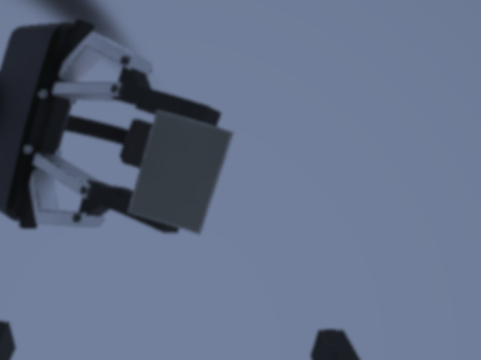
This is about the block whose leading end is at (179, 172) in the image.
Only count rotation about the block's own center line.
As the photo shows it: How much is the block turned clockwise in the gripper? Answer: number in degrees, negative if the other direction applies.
-2

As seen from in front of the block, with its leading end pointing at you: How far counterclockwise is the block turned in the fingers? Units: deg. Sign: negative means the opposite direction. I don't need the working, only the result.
+2

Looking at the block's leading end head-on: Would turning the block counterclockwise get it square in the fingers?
No
